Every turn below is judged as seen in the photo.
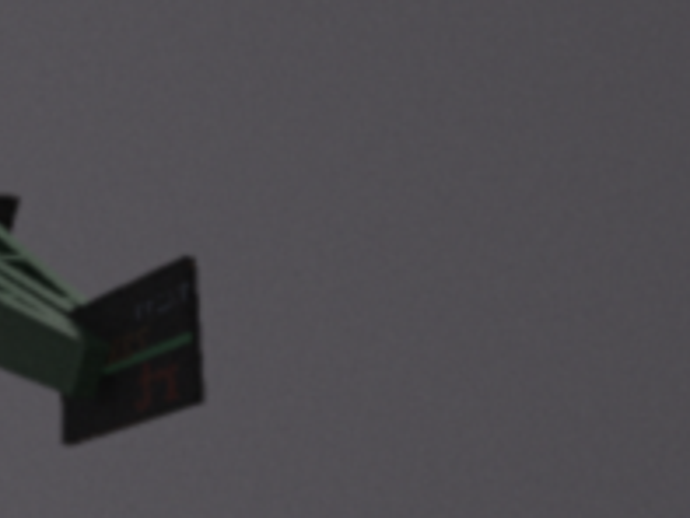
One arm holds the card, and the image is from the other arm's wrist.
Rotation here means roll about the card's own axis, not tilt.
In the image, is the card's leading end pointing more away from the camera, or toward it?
Toward
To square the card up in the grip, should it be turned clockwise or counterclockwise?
Counterclockwise
